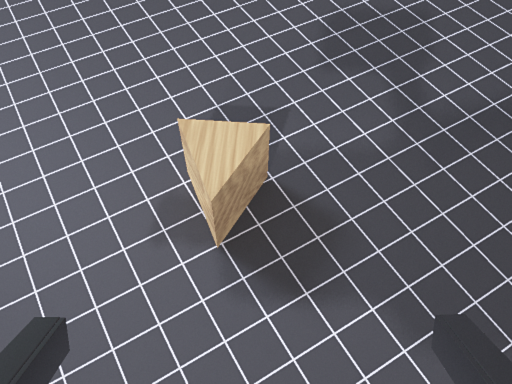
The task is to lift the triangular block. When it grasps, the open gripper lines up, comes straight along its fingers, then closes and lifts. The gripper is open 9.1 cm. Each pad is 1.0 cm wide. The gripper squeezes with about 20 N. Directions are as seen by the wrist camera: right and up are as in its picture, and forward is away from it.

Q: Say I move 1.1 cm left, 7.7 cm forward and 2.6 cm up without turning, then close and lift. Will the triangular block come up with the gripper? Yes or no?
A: Yes

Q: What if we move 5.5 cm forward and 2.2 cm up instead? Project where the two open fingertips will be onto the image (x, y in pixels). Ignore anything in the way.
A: [131, 226] and [373, 225]

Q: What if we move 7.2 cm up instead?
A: [68, 45] and [432, 45]

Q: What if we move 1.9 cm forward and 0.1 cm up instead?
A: [96, 310] and [406, 308]

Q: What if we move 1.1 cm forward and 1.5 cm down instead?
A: [84, 376] and [417, 374]

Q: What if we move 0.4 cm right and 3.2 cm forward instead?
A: [121, 301] and [404, 300]

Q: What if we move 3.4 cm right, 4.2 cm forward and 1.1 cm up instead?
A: [218, 263] and [482, 262]
